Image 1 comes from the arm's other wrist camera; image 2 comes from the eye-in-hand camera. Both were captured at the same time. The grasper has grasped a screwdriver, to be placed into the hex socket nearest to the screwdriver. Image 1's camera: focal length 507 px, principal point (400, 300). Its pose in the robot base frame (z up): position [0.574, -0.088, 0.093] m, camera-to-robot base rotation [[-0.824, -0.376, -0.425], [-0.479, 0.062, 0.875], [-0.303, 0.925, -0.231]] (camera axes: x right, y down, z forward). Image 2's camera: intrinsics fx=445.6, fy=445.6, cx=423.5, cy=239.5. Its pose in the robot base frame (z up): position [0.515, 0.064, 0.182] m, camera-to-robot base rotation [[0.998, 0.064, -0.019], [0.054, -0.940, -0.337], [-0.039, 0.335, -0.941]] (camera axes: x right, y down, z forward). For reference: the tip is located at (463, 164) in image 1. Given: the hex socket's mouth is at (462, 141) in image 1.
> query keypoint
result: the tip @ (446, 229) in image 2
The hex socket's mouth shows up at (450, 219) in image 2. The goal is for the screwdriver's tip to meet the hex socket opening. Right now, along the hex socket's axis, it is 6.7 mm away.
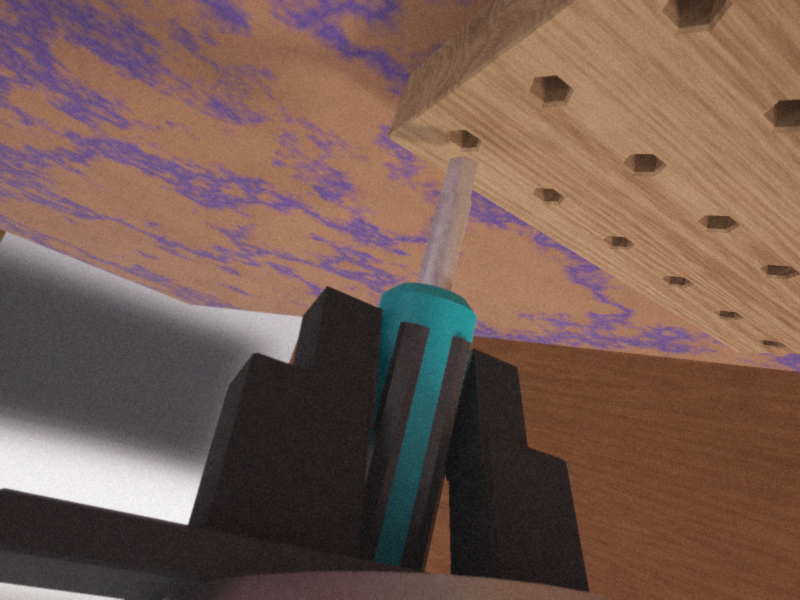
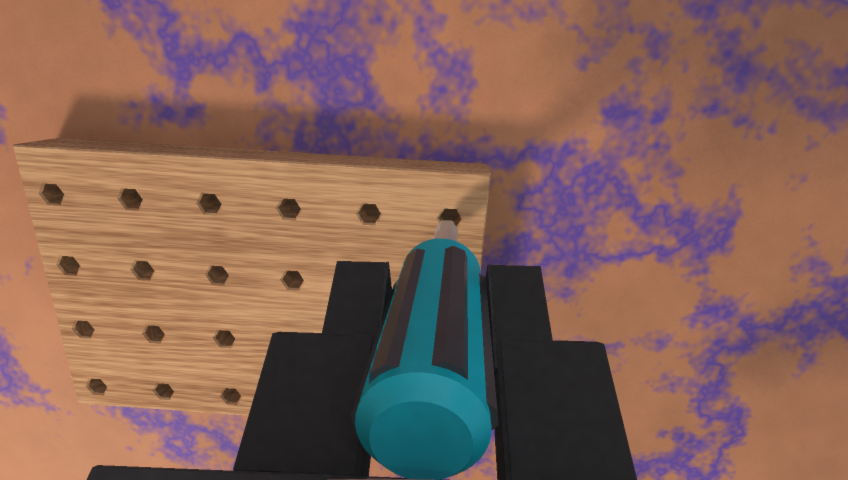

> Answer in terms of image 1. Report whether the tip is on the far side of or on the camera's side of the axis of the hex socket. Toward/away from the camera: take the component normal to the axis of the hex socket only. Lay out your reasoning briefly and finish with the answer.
Image 1: tip at (463, 164), hex socket at (462, 141)
Image 2: tip at (446, 229), hex socket at (450, 219)
Let g be the gap along the axis, d the offset away from image 1's camera, and s the offset to the right in image 1
s ≈ 2.0 mm
In image 1 it looks 5.1 mm out along the axis: 0.85 g + 0.53 d = 5.1
In image 2 it looks 3.6 mm out along the axis: 0.29 g - 0.9 d + 0.33 s = 3.6
Solving: g = 6.7 mm, d = -1.1 mm
Answer: Camera's side
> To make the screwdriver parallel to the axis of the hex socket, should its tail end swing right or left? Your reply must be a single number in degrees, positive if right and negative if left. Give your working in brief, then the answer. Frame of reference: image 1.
Tip at (463, 164)
50 mm back along its center line: (416, 357)
If it were straight, that would be at (403, 354)
The difference has a component of 13.4 px right
At about 4.43 px/mm, that's 13.4 / 4.43 = 3.0 mm
Its tail end leans asin(3.0 / 50) = 3° that way, so its tip points left
Answer: -3
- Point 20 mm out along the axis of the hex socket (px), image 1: (440, 210)
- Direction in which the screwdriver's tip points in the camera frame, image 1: [0.24, -0.94, 0.24]
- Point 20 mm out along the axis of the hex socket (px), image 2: (451, 236)
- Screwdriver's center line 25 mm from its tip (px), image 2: (443, 256)
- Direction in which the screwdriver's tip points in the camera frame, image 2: [0.09, -0.37, 0.93]
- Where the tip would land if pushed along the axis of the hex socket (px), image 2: (446, 223)
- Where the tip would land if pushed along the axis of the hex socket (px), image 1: (471, 141)
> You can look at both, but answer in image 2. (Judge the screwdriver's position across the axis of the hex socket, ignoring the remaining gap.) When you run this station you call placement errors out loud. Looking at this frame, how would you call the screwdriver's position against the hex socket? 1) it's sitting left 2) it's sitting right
1
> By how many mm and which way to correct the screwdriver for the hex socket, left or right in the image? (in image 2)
1.4 mm right
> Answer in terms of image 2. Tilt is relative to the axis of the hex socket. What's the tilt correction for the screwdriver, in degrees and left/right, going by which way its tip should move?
3° left
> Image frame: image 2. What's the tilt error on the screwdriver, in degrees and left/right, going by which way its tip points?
3° right
